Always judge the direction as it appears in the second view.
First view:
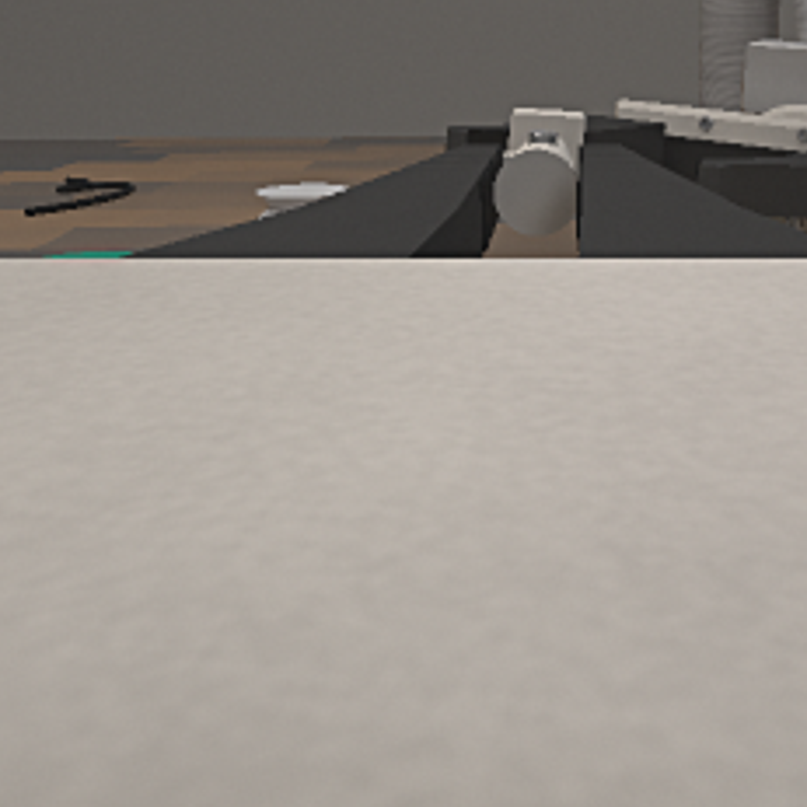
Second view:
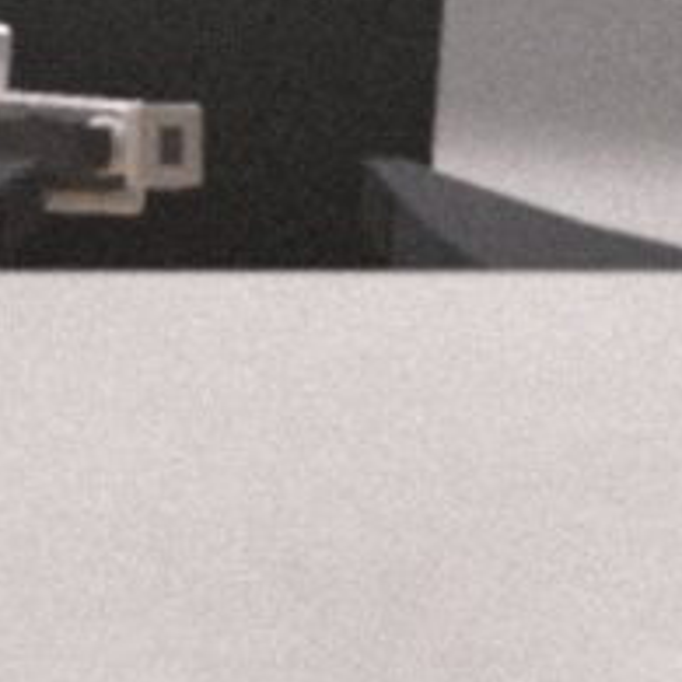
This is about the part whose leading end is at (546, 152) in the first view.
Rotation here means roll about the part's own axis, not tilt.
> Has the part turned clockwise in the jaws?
No
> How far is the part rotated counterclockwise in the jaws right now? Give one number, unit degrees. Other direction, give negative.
4.0
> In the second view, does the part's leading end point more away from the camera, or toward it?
Toward
